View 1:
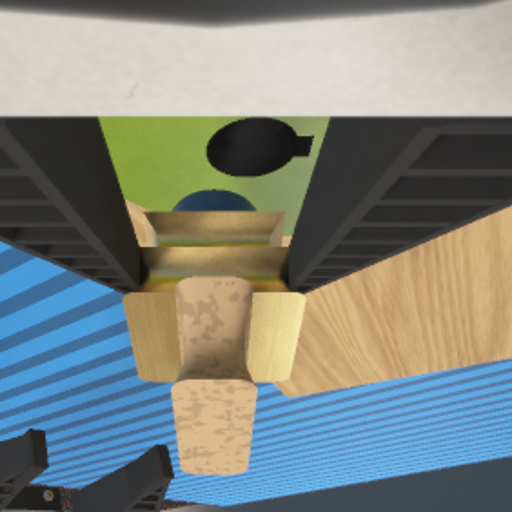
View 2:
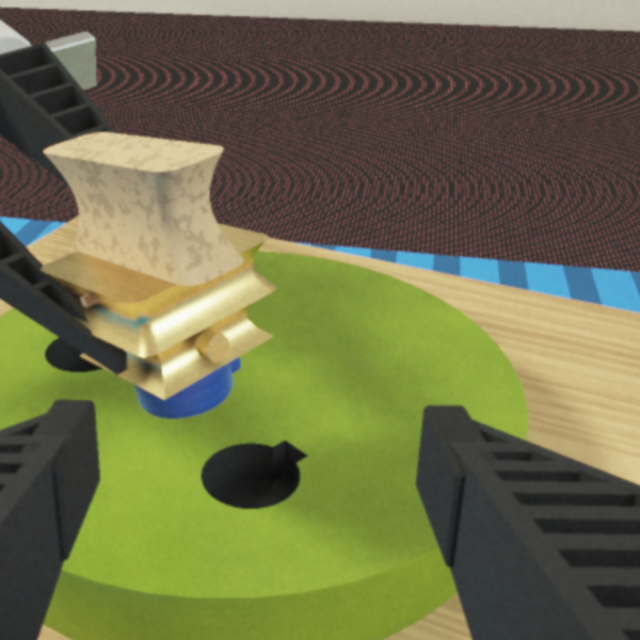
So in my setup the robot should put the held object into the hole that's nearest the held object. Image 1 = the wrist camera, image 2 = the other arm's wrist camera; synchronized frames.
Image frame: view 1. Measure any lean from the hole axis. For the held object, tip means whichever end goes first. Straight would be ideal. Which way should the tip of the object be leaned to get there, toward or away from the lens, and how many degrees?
Toward the lens, 10°
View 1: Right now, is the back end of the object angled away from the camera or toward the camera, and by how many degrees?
Toward the camera, 10 degrees
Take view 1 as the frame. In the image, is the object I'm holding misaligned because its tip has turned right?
Yes
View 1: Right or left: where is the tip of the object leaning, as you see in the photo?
right
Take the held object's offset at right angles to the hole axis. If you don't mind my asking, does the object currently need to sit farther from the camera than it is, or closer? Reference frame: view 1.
farther
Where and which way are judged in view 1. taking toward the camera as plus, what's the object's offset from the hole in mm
+11 mm
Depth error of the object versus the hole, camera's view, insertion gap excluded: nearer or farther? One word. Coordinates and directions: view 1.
nearer
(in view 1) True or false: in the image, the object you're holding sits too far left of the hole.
True
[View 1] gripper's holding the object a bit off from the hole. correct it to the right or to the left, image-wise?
to the right
